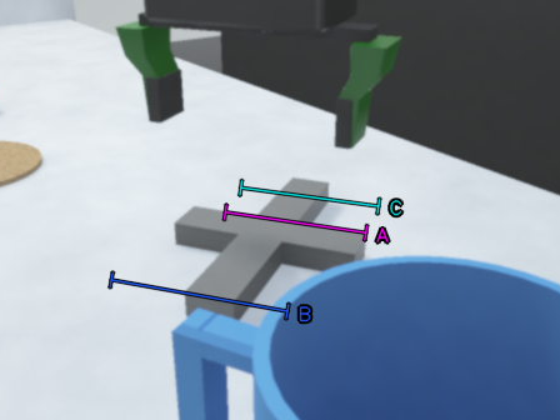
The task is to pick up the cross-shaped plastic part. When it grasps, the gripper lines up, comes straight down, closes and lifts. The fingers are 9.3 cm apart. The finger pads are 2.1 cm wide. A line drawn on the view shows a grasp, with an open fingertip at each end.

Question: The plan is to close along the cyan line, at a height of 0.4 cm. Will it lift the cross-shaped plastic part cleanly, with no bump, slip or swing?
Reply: Yes
